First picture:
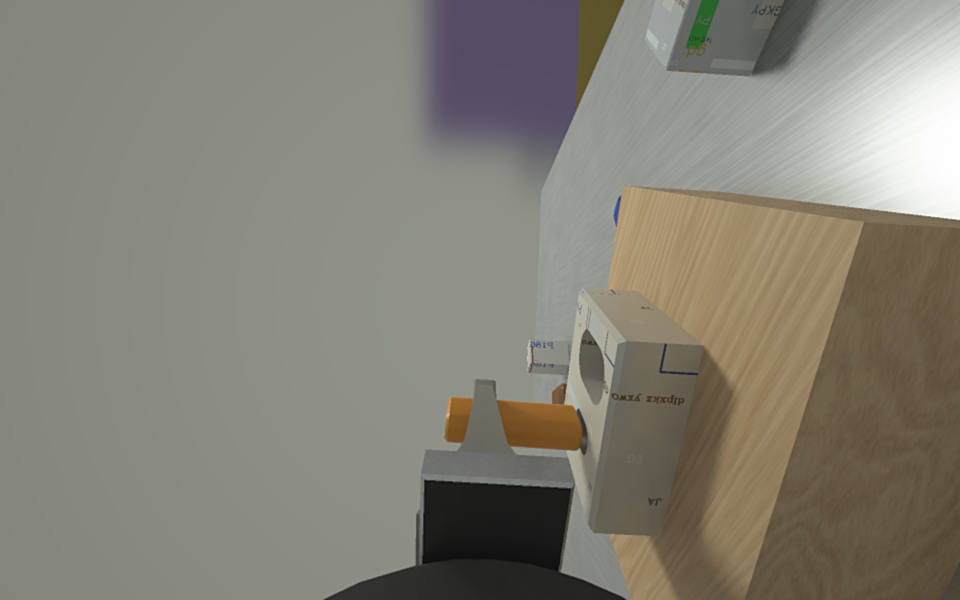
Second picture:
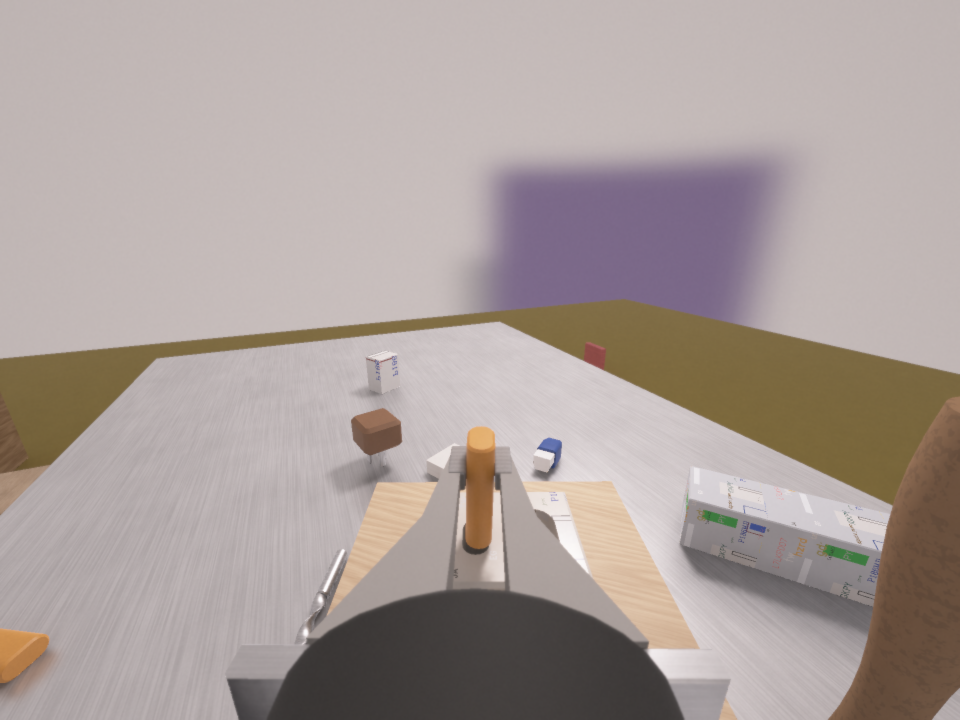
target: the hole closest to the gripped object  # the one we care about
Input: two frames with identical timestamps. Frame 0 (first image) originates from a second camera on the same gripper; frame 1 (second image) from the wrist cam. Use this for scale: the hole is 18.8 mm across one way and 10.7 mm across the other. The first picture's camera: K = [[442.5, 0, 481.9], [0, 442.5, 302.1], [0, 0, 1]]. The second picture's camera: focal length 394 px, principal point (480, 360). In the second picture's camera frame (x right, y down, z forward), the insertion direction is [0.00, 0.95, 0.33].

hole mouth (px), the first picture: (580, 430)
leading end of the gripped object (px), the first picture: (576, 427)
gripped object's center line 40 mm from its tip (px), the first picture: (457, 419)
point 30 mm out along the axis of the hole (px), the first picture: (491, 426)
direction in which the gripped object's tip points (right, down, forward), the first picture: [1.00, 0.08, 0.03]
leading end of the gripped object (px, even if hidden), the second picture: (478, 532)
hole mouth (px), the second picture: (475, 536)
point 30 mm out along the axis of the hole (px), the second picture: (475, 472)
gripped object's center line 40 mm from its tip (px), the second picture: (480, 445)
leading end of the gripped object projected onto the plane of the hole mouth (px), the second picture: (478, 536)
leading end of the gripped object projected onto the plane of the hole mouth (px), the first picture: (581, 427)
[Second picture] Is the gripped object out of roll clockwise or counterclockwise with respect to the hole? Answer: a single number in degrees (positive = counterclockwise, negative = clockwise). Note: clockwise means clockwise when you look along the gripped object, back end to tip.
-1.1
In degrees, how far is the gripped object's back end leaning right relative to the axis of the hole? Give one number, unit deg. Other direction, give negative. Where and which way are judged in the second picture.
1.1
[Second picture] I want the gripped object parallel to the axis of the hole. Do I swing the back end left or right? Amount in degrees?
left, 1.1°
